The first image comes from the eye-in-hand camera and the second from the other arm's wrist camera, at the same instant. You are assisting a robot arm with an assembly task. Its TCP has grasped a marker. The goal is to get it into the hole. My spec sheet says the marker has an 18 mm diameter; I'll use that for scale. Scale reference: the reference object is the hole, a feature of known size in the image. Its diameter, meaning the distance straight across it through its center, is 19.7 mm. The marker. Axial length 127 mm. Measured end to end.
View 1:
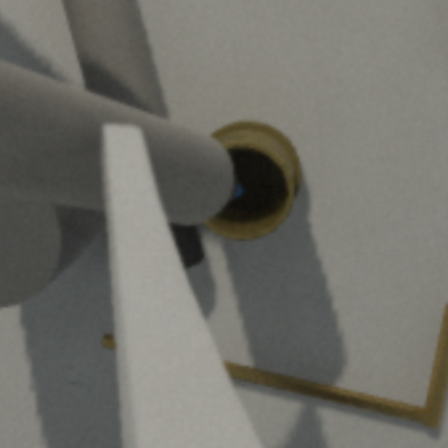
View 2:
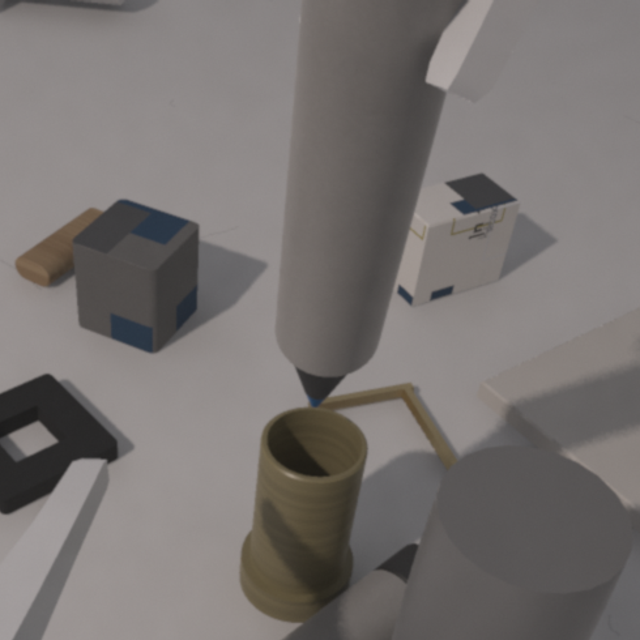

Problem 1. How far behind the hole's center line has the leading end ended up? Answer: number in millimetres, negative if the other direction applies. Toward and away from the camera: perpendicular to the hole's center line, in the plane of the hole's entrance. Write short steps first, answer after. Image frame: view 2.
Leading end at (314, 403), hole at (314, 442)
Gap along the axis ≈ 11.4 mm
Pushed straight in, it lands at (308, 445)
Its miss has a component of 3.7 px toward the viewer
Scale that way ≈ 3.42 px/mm
Offset = 3.7 / 3.42 = 1.1 mm
Answer: -1.1

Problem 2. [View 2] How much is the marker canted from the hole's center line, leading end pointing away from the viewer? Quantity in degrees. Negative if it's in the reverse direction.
21
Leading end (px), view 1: (237, 190)
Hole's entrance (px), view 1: (241, 191)
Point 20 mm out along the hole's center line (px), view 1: (237, 203)
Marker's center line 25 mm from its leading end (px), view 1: (192, 178)
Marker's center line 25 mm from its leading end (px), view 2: (326, 338)
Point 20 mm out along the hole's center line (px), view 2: (325, 367)
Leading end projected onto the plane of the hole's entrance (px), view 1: (239, 184)
